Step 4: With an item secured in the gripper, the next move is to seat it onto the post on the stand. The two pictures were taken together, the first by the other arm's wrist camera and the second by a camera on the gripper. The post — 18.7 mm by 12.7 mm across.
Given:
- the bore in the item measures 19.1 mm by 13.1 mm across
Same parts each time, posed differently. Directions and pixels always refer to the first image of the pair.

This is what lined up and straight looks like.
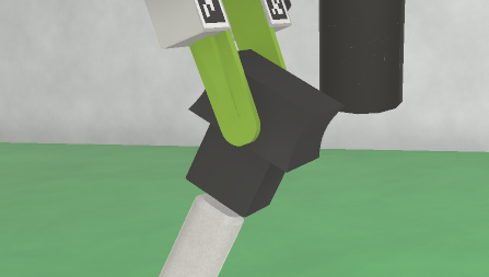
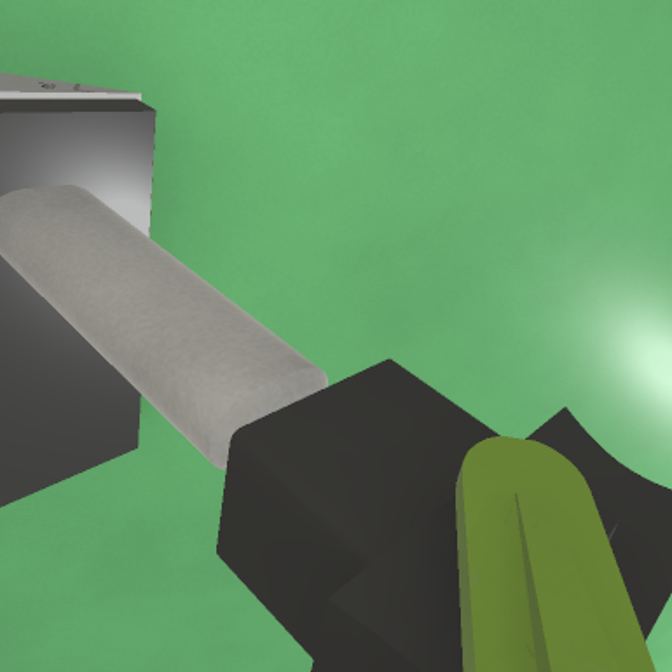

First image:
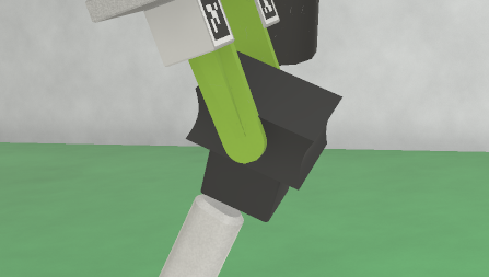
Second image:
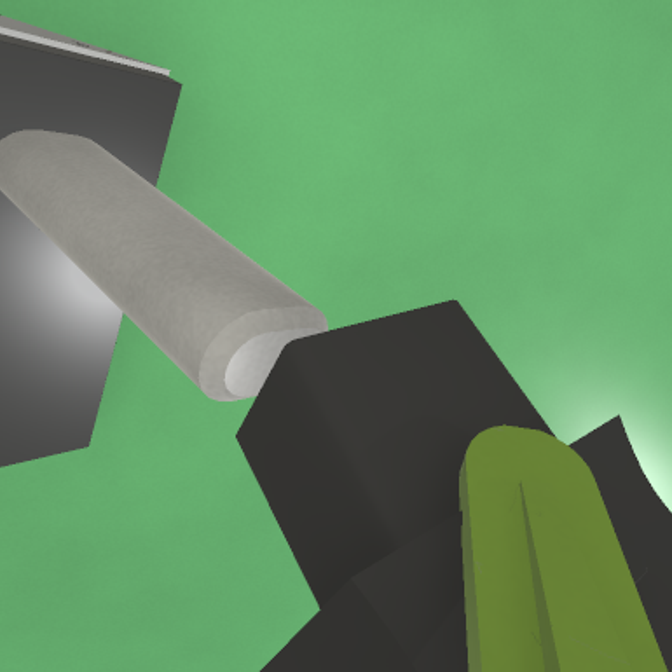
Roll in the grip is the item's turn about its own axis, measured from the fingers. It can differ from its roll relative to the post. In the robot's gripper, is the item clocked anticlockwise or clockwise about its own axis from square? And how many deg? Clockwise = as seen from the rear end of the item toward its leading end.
0.9° clockwise

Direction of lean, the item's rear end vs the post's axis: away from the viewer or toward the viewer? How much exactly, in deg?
20.5° toward

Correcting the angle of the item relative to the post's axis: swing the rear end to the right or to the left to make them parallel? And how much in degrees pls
7.8° right

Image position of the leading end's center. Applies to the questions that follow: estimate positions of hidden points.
(245, 190)

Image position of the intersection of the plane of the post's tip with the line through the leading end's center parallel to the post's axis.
(236, 209)

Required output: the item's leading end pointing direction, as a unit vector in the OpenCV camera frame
[-0.26, 0.79, 0.56]

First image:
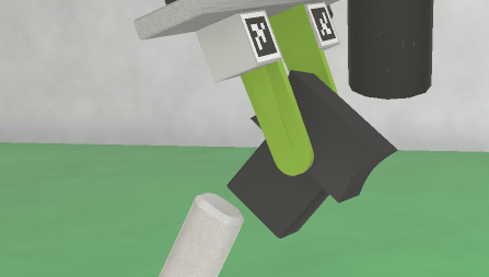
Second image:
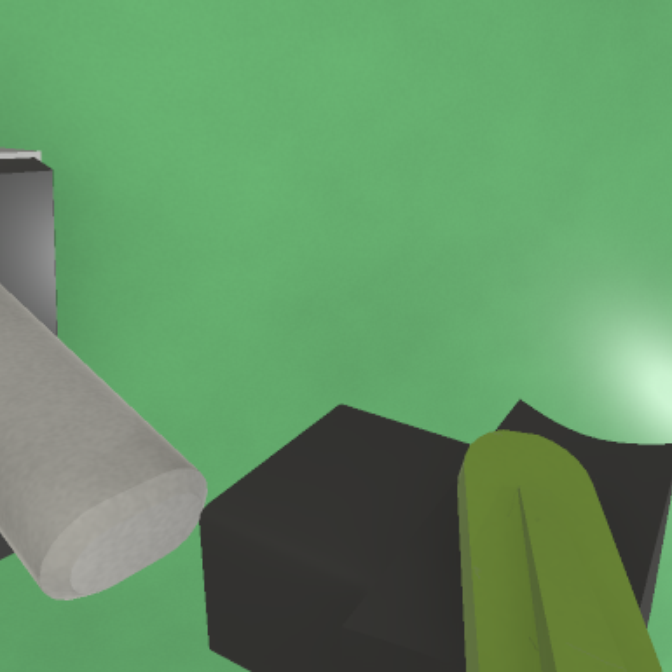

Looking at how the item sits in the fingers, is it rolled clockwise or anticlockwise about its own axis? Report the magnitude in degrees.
1.6° clockwise

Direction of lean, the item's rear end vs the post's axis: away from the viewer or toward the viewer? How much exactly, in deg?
5.6° away

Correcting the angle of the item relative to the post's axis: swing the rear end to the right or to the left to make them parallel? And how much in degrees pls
14.1° left

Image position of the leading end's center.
(262, 208)

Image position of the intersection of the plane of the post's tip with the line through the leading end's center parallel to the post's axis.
(254, 226)

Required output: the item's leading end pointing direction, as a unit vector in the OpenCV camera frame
[-0.64, 0.76, 0.12]

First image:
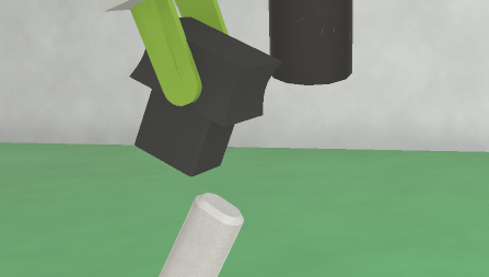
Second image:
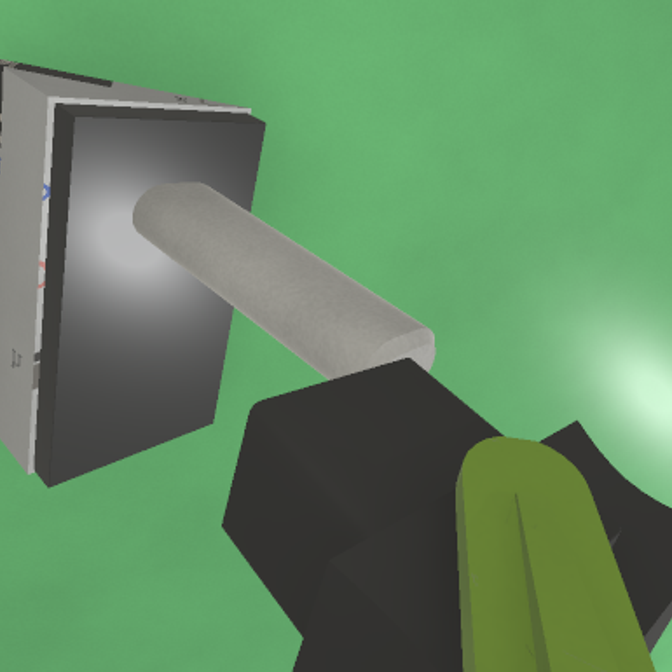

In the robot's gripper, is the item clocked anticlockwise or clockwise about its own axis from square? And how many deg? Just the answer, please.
4.5° clockwise

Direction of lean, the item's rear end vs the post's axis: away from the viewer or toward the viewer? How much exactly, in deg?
0.4° away

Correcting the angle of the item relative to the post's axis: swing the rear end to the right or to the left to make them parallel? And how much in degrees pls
5.4° right

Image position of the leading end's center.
(177, 155)

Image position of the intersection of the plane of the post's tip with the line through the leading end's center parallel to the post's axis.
(172, 168)

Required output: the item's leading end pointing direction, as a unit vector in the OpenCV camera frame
[-0.34, 0.91, 0.23]
